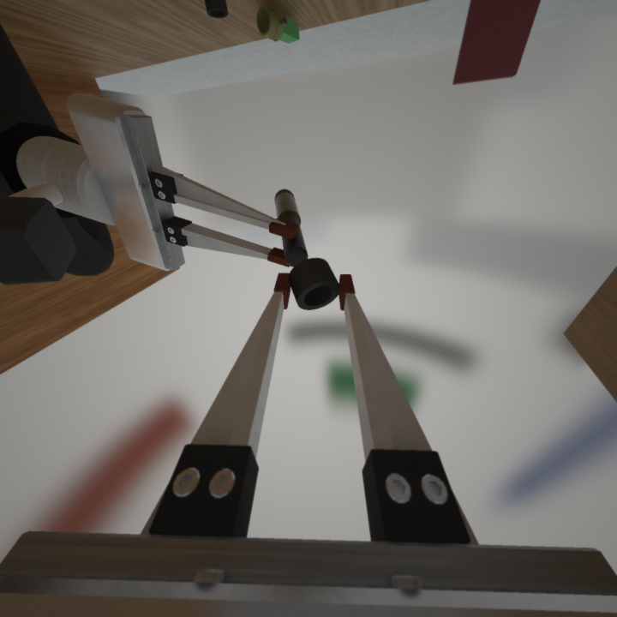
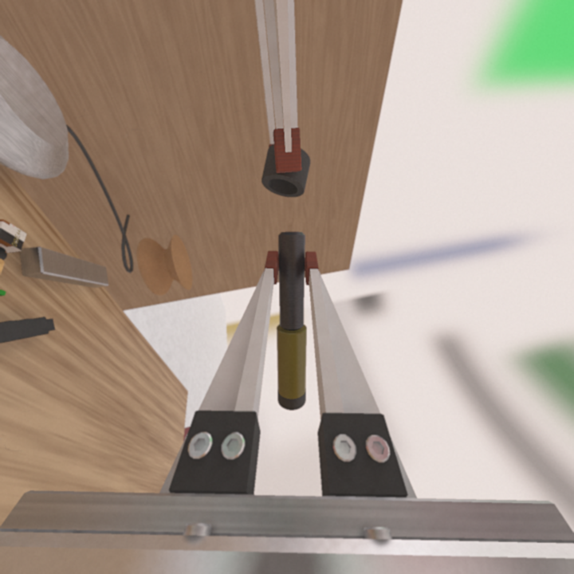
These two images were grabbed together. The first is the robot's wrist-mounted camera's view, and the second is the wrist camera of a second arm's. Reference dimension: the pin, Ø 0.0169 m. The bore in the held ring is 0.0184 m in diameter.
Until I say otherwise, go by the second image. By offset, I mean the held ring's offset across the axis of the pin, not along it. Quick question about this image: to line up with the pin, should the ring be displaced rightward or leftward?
It should be displaced rightward.

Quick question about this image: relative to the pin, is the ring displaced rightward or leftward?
It's displaced leftward.

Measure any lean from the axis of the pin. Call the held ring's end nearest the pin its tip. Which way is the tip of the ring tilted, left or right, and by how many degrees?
Left, 12.4 degrees

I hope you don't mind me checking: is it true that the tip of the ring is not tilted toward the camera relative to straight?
No

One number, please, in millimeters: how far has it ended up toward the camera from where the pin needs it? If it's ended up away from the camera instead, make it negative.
-4 mm

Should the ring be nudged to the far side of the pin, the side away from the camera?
No
